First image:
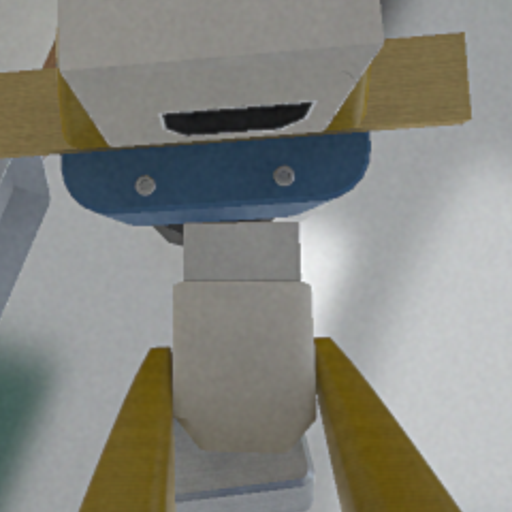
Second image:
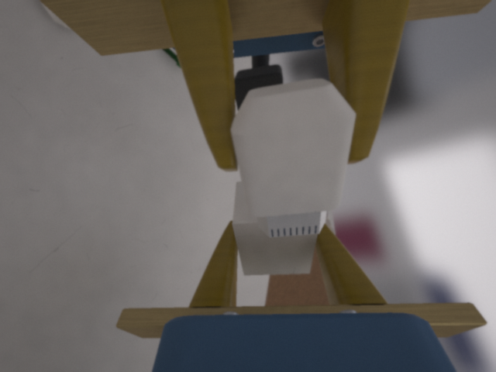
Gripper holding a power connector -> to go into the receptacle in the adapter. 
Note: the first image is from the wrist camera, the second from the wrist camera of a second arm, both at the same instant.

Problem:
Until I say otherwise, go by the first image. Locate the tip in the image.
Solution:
x=239, y=227
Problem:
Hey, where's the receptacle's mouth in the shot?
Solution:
x=234, y=120
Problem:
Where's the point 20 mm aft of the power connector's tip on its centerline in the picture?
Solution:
x=241, y=329
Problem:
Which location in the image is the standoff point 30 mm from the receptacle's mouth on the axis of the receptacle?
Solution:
x=248, y=312
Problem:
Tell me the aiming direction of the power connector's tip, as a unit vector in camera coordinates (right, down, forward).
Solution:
[0.00, -0.99, 0.16]
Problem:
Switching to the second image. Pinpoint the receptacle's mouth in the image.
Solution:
x=279, y=203
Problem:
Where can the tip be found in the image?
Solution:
x=290, y=222
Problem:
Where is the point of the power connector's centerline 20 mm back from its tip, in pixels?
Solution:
x=289, y=172
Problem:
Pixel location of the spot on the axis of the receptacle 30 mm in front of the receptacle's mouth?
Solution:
x=279, y=147
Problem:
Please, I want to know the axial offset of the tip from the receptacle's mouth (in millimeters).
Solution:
14
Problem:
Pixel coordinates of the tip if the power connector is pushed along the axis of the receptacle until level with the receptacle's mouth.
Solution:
x=289, y=246
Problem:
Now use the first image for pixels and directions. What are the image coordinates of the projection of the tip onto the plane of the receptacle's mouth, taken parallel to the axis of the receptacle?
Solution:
x=234, y=159
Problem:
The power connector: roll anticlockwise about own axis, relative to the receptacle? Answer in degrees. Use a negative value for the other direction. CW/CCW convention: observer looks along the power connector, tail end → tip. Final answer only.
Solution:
0.0
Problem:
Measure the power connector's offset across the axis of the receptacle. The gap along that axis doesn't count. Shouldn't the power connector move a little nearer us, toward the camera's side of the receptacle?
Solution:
Yes
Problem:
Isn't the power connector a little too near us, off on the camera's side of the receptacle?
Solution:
No
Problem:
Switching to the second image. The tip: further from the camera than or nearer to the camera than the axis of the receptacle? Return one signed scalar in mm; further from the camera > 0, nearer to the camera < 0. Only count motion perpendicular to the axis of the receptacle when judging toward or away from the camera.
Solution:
-23
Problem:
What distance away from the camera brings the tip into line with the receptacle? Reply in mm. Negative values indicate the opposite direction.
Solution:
+23
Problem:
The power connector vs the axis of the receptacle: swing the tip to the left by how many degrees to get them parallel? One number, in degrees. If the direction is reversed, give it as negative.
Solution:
+3.3
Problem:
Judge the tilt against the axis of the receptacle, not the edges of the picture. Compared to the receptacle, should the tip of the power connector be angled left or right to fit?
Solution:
Left.
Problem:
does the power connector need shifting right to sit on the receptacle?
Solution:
no
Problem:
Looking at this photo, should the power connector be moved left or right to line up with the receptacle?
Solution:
It should be moved left.
